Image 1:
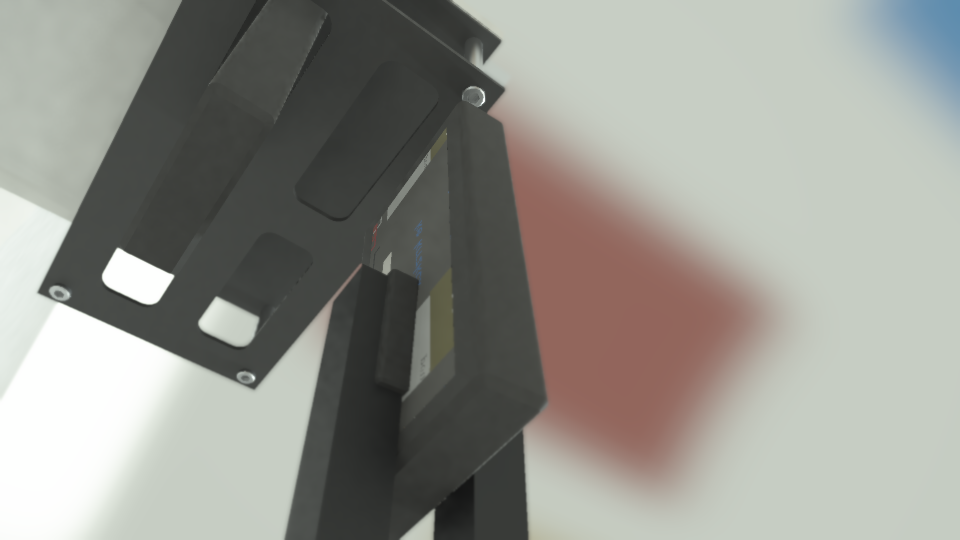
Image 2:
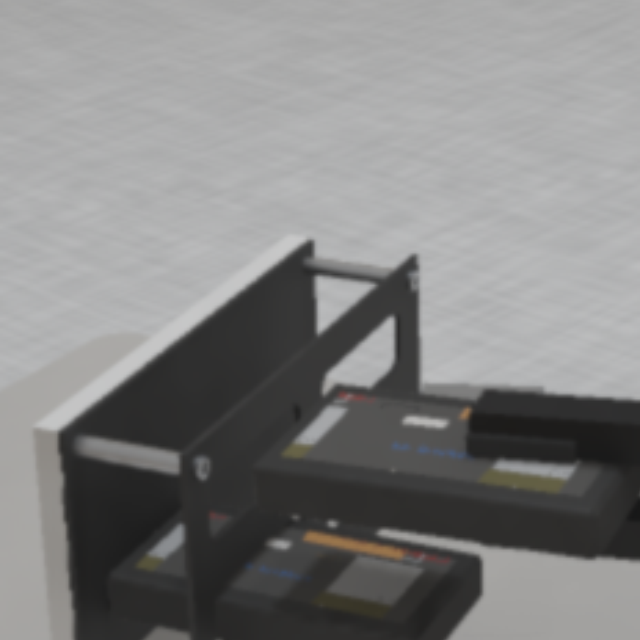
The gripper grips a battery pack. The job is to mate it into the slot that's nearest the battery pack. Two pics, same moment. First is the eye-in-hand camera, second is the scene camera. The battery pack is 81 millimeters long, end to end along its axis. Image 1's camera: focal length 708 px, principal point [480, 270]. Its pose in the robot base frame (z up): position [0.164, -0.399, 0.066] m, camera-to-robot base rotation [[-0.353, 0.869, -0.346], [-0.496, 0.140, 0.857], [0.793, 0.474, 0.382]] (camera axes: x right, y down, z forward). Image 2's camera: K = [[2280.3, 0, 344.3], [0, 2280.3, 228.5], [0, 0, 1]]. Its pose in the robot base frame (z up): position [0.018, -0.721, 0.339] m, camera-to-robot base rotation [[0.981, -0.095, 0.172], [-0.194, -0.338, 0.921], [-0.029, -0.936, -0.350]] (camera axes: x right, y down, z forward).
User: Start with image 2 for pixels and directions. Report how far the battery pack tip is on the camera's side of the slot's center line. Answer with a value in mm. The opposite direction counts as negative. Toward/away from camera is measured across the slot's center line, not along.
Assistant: 16.3
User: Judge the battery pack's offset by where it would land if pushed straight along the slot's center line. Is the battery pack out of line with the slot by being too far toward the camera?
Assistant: Yes
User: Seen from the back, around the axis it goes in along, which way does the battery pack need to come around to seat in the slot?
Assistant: Clockwise
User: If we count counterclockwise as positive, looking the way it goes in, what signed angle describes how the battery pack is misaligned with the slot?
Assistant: 3°
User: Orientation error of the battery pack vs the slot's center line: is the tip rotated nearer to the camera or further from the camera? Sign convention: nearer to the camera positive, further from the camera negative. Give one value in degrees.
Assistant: -2
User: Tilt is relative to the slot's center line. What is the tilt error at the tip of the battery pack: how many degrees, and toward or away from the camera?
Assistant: 2° away from the camera
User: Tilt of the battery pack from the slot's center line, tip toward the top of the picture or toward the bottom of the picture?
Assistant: Down
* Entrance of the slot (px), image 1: [362, 147]
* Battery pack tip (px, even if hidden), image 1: [430, 180]
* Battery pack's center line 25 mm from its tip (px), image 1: [430, 245]
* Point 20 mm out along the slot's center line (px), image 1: [352, 189]
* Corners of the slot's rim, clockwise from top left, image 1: [387, 54], [445, 94], [342, 226], [287, 195]
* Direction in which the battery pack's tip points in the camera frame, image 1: [-0.05, -0.64, 0.77]
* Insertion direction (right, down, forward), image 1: [-0.01, -0.62, 0.78]
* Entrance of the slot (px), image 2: [257, 469]
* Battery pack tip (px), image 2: [294, 444]
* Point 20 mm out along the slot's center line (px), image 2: [333, 483]
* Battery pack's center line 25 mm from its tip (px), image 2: [394, 457]
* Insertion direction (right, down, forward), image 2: [-0.91, -0.12, 0.40]
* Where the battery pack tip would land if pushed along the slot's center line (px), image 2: [233, 433]
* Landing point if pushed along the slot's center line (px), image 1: [433, 147]
